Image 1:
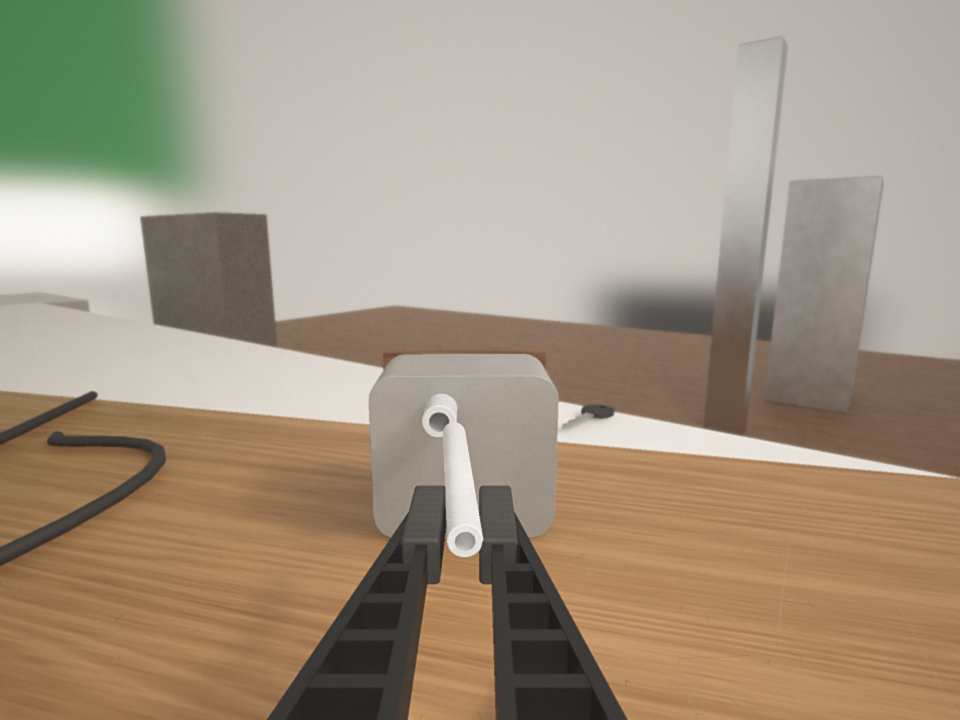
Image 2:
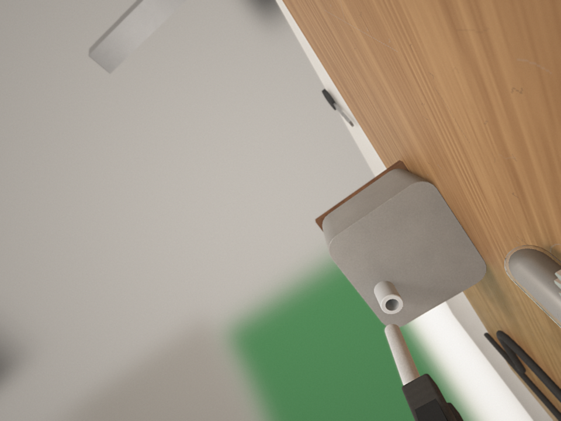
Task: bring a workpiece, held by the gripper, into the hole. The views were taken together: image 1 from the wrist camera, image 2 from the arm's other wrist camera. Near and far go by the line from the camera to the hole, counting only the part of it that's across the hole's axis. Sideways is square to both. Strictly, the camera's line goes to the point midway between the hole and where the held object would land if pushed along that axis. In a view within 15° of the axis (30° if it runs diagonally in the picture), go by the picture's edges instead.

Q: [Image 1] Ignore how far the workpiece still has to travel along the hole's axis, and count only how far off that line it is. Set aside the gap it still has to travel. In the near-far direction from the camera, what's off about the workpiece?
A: It's too near the camera.

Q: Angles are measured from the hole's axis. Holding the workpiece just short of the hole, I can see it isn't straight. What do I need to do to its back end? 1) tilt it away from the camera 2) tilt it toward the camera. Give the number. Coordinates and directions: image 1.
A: 1

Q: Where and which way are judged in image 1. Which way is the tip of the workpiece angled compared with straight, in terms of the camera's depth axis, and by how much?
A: Away from the camera, 2°

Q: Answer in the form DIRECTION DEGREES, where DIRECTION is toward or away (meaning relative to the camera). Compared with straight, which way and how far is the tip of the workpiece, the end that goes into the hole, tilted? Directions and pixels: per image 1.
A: away 2

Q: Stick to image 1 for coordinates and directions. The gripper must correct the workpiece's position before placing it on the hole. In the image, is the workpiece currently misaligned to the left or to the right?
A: To the right

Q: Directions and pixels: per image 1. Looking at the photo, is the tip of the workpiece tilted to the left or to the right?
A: To the left.
